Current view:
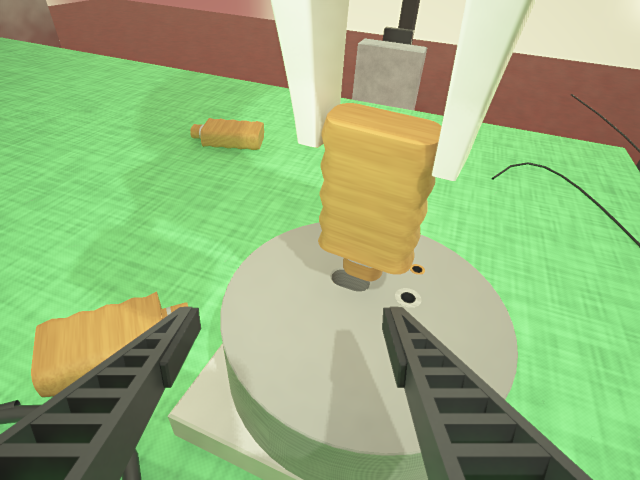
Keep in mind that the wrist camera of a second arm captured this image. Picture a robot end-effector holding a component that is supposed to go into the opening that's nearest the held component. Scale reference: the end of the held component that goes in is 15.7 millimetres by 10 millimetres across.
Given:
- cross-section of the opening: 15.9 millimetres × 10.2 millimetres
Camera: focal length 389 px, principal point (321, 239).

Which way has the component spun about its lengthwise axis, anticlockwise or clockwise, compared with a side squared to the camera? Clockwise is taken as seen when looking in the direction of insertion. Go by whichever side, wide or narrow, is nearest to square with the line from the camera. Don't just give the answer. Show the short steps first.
Across its tip, its midline runs from (344, 263) to (380, 275)
Square to the camera, that would run from (343, 266) to (381, 272)
So it's rolled about 14° clockwise
Answer: Clockwise
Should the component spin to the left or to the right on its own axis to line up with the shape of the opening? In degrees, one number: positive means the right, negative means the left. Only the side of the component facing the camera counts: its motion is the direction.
2
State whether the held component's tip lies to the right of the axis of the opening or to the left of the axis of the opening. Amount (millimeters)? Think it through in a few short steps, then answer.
Tip at (362, 269), opening at (350, 279)
Gap along the axis ≈ 7.0 mm
Pushed straight in, it lands at (360, 282)
Its miss has a component of 9.7 px to the right
Scale that way ≈ 2.51 px/mm
Offset = 9.7 / 2.51 = 3.9 mm
Answer: 3.9 mm right
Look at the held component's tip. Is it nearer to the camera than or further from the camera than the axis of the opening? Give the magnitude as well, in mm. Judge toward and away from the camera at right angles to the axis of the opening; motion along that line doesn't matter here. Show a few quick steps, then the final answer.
Tip at (362, 269), opening at (350, 279)
Gap along the axis ≈ 7.0 mm
Pushed straight in, it lands at (360, 282)
Its miss has a component of 1.9 px nearer to the camera
Scale that way ≈ 1.74 px/mm
Offset = 1.9 / 1.74 = 1.1 mm
Answer: 1.1 mm nearer
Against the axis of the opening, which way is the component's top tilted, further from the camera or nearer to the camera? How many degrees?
5° nearer
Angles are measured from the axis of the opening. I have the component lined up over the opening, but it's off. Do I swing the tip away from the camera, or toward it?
Toward the camera.
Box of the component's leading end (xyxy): [343, 258, 381, 281]
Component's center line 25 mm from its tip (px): (369, 220)
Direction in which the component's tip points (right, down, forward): [-0.03, 0.72, 0.69]
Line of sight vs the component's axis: 42°
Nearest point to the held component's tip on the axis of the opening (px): (352, 266)
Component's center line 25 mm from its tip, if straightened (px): (371, 216)
